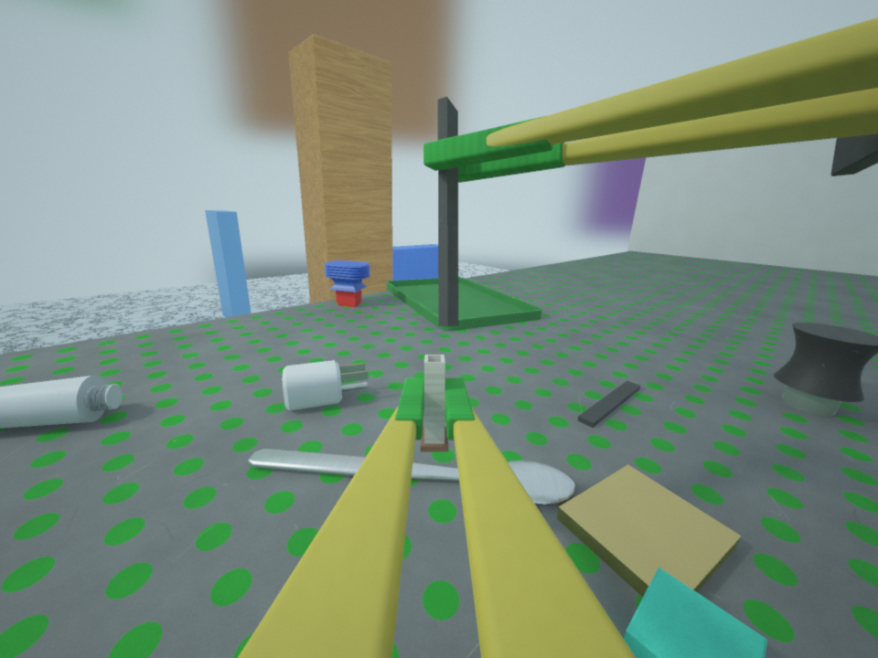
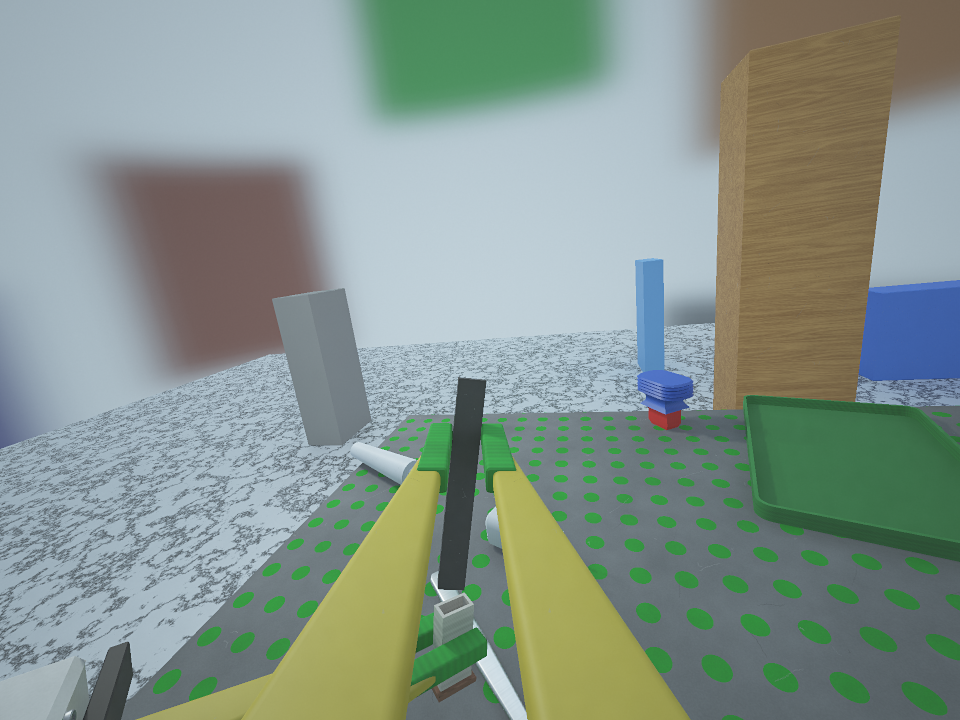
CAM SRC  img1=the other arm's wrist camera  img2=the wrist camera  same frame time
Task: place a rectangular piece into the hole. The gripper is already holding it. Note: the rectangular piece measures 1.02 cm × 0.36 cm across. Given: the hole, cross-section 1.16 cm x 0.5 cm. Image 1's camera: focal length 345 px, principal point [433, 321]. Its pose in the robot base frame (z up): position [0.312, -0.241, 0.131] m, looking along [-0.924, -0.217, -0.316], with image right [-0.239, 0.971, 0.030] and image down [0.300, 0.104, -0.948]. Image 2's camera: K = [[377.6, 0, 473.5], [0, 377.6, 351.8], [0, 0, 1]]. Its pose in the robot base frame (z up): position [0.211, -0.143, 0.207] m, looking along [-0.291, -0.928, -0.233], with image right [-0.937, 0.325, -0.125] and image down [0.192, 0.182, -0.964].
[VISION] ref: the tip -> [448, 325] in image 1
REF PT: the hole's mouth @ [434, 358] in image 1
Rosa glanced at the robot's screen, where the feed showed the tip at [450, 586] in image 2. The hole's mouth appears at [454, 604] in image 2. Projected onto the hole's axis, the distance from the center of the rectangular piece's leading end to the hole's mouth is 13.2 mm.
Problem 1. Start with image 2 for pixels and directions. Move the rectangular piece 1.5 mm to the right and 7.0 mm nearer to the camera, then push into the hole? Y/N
No. That move goes the wrong way. Swing the rectangular piece's back end 4 deg to the left and 3 deg nearer to the camera, pivoting on its tip. Twist it 27 deg anticlockwise, as seen from its back end. Move the rectangular piece 1.5 mm to the right and 7.0 mm further from the camera. Then slide it straight in.

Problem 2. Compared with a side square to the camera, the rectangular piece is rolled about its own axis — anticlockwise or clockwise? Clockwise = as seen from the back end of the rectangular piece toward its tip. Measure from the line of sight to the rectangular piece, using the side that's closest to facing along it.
Anticlockwise

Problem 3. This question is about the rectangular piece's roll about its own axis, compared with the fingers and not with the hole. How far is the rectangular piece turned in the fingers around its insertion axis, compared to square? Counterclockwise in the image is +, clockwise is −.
5°

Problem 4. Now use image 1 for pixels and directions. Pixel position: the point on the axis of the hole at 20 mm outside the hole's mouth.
[434, 306]

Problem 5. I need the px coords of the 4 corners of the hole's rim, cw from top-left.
[428, 355], [440, 355], [441, 361], [427, 361]

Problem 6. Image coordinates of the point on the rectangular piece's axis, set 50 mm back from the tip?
[448, 188]

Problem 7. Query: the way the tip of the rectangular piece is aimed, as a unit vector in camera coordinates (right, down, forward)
[0.00, 1.00, 0.03]

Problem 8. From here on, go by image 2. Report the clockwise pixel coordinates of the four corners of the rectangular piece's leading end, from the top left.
[437, 583], [463, 583], [464, 590], [437, 589]

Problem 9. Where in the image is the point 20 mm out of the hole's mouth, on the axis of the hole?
[455, 557]

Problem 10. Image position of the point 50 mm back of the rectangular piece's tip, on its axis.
[464, 457]

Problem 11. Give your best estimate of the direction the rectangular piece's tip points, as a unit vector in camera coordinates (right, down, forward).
[-0.10, 0.99, 0.05]

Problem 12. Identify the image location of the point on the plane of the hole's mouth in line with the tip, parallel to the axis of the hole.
[449, 618]

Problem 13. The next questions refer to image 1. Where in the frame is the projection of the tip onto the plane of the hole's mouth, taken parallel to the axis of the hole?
[448, 361]
